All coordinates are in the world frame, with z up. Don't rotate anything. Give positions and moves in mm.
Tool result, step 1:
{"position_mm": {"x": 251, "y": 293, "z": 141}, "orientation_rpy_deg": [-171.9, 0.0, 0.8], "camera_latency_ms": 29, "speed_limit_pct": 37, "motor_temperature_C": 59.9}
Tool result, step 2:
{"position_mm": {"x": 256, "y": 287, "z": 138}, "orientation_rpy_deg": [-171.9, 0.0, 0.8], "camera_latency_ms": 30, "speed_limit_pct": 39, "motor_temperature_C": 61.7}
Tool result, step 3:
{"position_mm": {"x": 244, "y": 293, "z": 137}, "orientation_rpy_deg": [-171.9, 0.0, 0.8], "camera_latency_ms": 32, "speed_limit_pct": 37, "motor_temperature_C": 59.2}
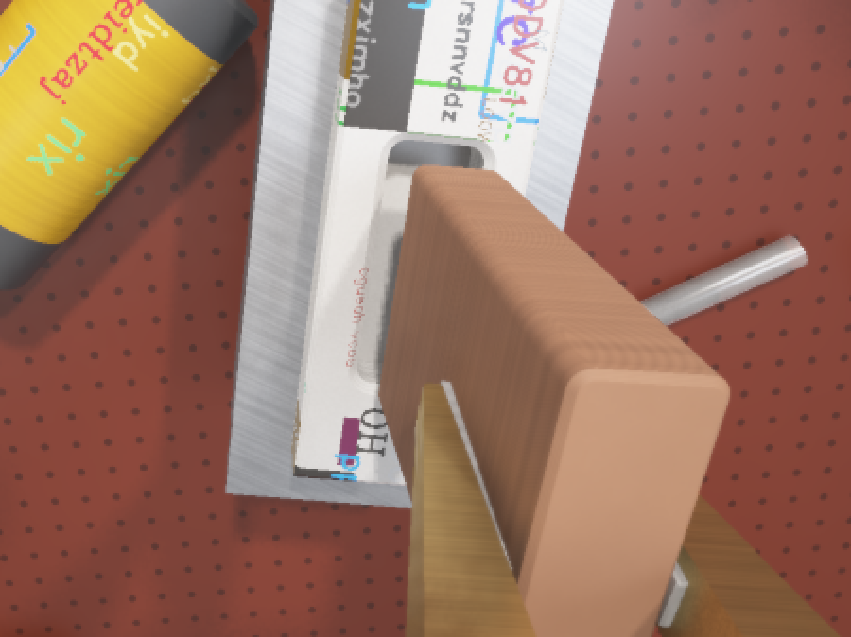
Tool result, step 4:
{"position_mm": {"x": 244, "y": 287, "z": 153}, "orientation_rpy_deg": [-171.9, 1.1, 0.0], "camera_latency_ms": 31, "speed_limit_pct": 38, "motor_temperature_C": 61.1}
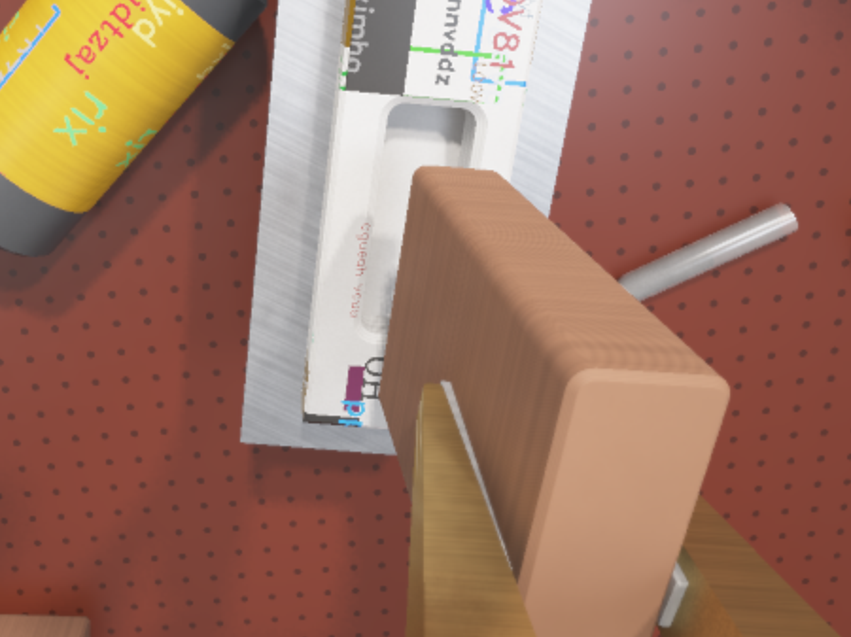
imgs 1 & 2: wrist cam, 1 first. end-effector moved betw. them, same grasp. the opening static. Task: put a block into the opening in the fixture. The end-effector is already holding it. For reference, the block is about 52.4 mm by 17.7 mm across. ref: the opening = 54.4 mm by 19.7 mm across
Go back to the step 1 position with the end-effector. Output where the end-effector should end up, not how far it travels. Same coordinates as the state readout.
{"x": 251, "y": 293, "z": 141}
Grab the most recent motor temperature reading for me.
61.1 C
